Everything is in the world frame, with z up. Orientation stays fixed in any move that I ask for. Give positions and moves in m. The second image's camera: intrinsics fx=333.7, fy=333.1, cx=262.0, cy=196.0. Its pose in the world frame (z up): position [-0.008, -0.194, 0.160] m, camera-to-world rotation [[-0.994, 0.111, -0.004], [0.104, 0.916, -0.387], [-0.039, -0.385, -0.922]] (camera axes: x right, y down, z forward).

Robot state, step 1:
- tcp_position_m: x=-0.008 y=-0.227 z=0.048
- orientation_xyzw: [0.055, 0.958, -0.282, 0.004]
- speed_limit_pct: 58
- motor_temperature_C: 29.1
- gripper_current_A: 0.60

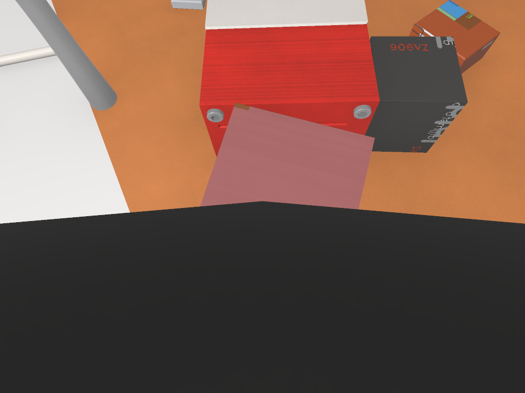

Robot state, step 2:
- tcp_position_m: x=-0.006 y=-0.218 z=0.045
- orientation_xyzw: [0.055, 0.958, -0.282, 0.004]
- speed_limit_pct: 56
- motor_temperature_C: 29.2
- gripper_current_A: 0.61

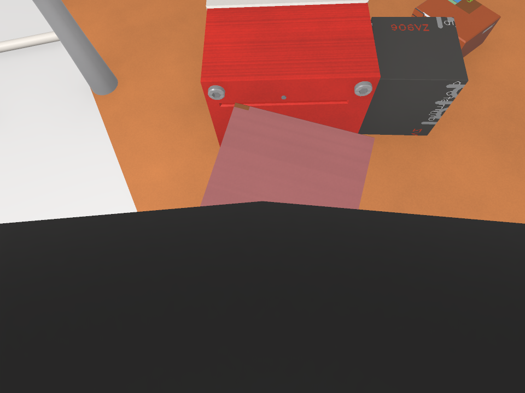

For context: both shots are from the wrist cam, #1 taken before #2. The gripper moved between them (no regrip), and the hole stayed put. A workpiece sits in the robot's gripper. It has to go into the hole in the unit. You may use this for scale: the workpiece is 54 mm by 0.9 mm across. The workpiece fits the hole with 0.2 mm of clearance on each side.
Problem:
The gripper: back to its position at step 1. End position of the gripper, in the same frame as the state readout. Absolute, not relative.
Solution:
x=-0.008 y=-0.227 z=0.048

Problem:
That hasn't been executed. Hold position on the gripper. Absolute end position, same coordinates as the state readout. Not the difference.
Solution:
x=-0.006 y=-0.218 z=0.045
